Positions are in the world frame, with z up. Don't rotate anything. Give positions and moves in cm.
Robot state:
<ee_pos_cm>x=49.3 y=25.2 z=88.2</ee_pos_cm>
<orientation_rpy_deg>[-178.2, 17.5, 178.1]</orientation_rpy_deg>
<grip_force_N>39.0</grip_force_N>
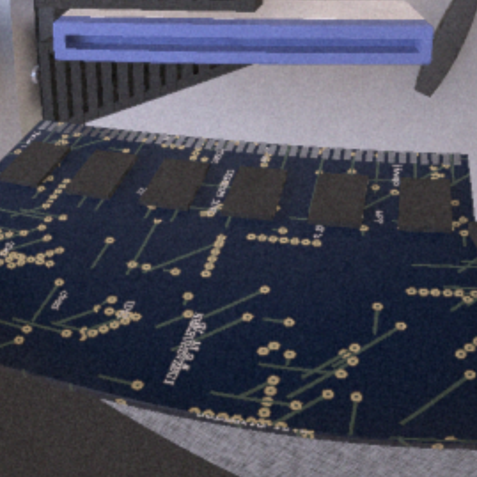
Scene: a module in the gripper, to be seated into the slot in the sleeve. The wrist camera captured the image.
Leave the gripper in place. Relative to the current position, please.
x=0.0 y=0.0 z=0.0
